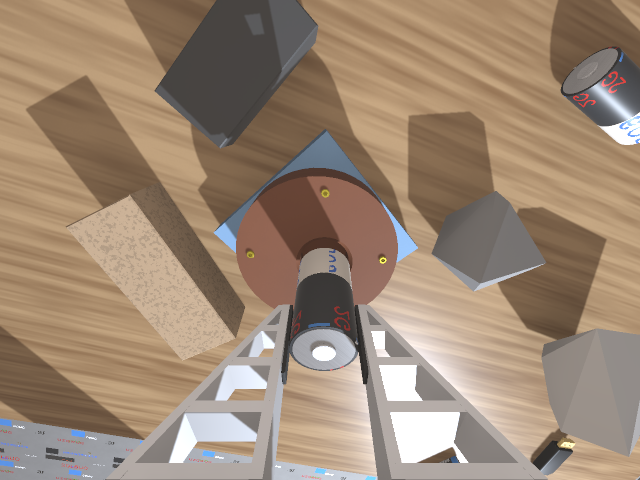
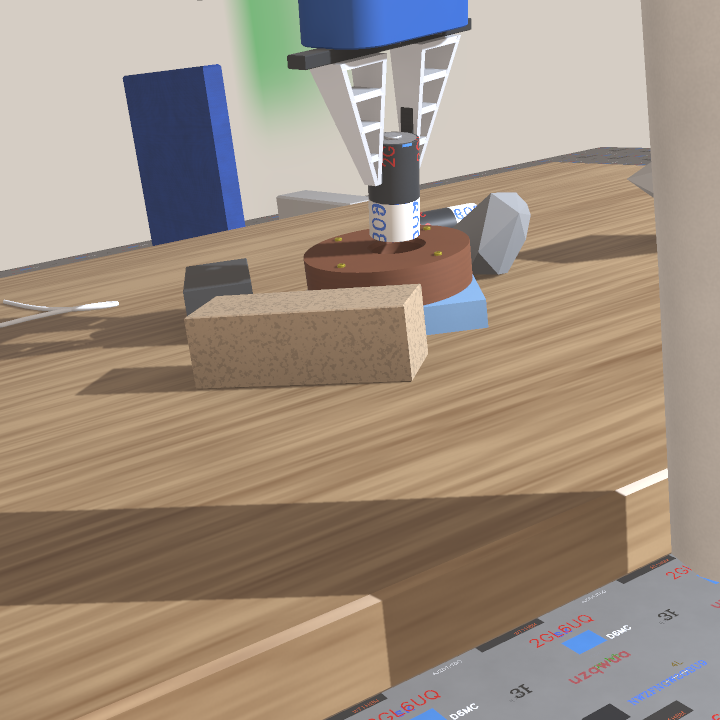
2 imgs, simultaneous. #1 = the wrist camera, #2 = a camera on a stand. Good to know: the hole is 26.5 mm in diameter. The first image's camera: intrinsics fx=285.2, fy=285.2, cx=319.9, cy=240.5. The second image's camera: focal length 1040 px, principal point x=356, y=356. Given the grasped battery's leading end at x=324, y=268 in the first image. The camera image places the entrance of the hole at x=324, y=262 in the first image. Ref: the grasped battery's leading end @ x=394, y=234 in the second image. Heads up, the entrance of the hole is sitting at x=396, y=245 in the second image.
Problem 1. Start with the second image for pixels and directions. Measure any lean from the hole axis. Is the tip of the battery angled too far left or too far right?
Too far left

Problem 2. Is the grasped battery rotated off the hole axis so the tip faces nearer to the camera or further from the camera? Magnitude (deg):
4.9 degrees further

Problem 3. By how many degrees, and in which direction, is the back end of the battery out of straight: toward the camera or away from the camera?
4.9°, toward the camera
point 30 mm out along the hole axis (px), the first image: x=325, y=296
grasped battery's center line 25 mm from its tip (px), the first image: x=324, y=302
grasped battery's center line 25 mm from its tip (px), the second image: x=393, y=186
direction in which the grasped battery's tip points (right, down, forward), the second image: [0.04, 0.90, 0.44]
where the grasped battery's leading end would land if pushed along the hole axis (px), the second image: x=396, y=245
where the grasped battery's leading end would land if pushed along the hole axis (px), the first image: x=324, y=262
